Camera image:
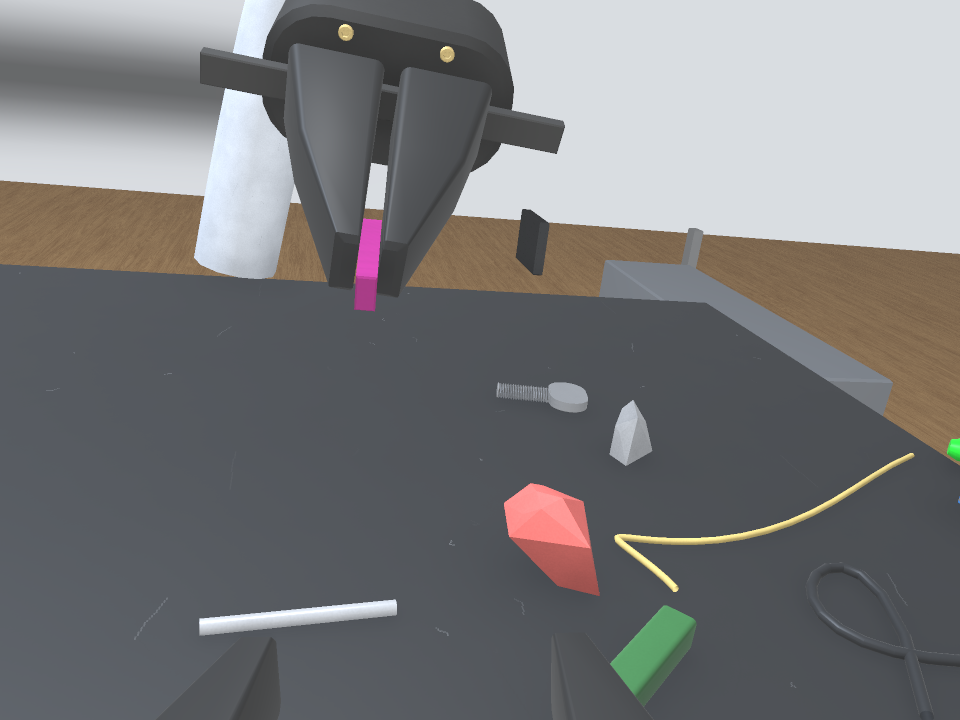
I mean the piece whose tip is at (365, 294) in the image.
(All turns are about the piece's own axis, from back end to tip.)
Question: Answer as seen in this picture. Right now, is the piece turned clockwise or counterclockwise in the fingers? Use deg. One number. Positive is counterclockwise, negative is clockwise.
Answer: 5
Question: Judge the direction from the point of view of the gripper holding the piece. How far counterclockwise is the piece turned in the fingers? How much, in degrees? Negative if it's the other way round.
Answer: -5
